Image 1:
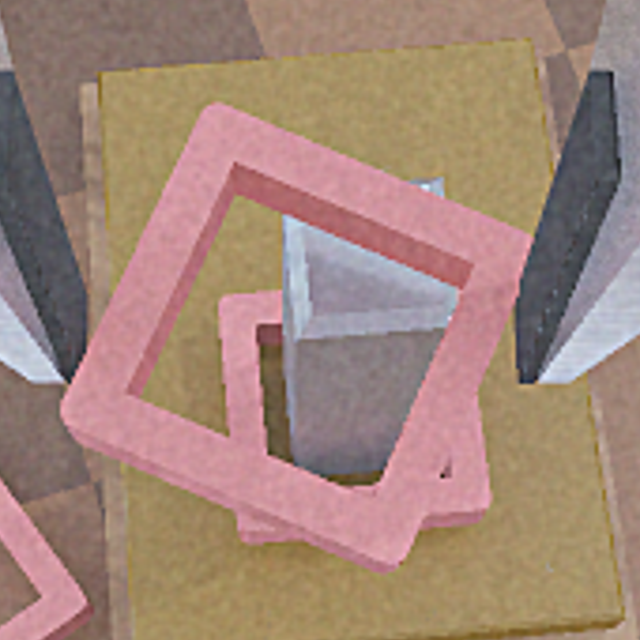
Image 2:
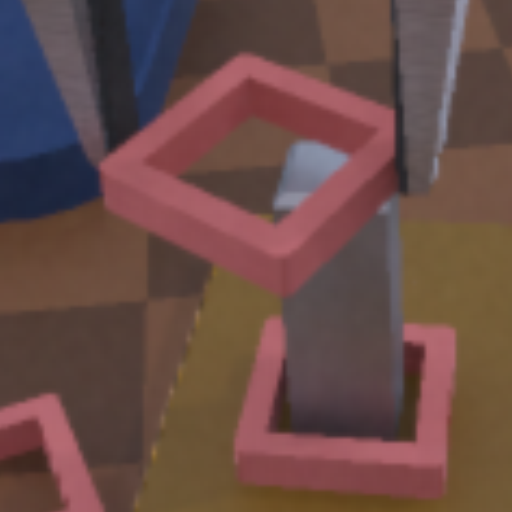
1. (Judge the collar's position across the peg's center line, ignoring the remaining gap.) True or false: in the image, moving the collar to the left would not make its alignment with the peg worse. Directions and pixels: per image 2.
False
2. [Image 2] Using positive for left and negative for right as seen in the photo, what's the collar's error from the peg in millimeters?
+11.4 mm
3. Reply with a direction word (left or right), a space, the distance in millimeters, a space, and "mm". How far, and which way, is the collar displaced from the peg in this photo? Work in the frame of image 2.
left 11.4 mm
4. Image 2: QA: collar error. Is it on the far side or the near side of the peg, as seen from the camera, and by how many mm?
Near side, 11.3 mm
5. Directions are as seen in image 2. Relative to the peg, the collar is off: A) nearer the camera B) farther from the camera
A
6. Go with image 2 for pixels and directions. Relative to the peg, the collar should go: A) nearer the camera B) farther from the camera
B
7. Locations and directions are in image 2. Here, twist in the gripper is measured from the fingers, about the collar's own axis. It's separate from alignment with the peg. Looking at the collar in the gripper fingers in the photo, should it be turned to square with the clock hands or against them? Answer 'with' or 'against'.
against
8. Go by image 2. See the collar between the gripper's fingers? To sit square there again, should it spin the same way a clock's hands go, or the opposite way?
It should spin the opposite way to a clock's hands, by 24°.
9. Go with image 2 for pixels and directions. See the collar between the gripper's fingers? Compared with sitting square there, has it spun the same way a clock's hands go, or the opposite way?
It has spun the same way as a clock's hands, by 24°.
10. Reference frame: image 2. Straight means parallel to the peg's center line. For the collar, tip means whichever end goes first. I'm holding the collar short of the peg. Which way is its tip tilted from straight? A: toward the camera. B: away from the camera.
B
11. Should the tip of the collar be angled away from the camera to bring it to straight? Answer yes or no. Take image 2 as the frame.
no
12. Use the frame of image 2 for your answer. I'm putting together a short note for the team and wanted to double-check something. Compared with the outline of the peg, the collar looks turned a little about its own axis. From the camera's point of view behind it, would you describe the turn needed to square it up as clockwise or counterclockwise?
Counterclockwise
